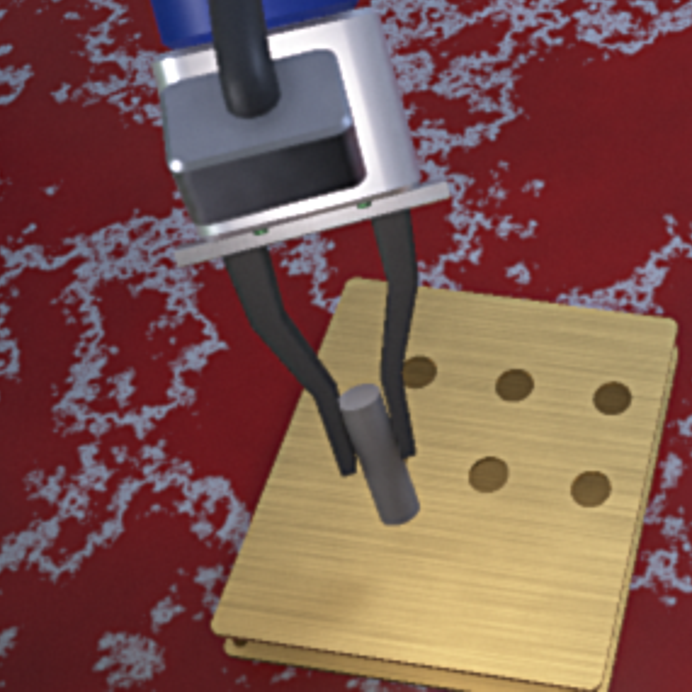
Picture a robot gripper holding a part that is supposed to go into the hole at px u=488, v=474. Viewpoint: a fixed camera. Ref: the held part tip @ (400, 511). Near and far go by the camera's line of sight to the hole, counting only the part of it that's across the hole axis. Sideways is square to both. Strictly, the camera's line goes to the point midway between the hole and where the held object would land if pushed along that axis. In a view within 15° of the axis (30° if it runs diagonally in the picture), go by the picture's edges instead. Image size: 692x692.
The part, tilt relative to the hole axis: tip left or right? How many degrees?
2 deg right
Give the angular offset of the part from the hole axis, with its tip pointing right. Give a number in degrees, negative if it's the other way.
2
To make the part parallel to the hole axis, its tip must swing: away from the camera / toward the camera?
Away
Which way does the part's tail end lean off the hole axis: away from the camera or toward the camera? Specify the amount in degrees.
25 deg away
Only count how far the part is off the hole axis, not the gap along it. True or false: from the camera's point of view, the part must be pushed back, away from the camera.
True
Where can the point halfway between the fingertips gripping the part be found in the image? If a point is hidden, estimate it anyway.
(379, 459)
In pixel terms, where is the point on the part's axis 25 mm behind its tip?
(380, 456)
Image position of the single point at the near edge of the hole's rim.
(494, 492)
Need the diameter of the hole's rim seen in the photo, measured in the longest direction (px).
42
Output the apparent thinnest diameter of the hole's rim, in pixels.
36
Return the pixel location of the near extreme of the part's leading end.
(402, 524)
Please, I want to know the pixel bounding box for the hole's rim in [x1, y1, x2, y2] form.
[468, 456, 508, 493]
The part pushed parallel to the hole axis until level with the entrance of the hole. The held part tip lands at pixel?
(412, 548)
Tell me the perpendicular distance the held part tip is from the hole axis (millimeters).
38.8
